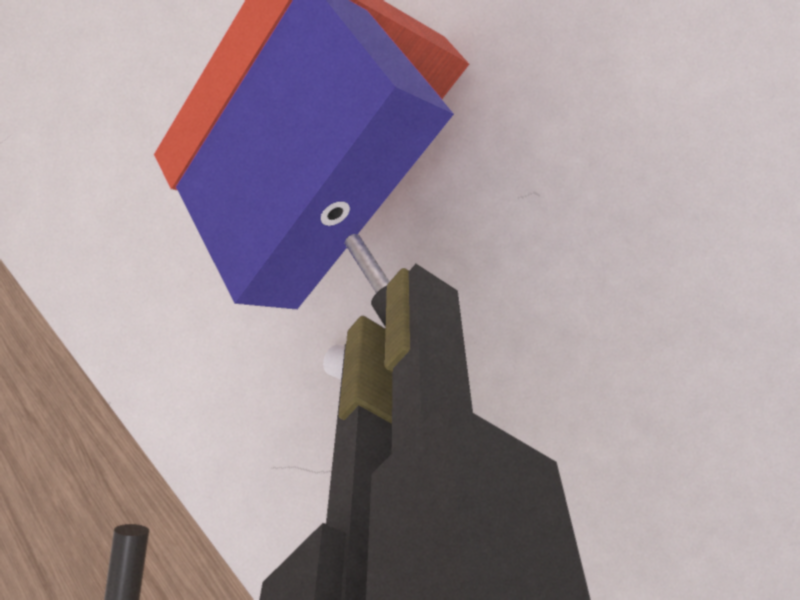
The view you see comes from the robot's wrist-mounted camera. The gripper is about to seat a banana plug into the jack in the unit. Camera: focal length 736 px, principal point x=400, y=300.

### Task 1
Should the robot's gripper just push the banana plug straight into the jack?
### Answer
Yes. It's lined up and straight, so slide it straight in.
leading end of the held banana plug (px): x=351, y=238
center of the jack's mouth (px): x=335, y=213
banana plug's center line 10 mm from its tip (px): x=371, y=269
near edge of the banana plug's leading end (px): x=349, y=235
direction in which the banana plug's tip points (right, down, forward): [-0.48, -0.73, 0.48]
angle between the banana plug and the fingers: 37°
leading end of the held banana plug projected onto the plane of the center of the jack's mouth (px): x=335, y=213
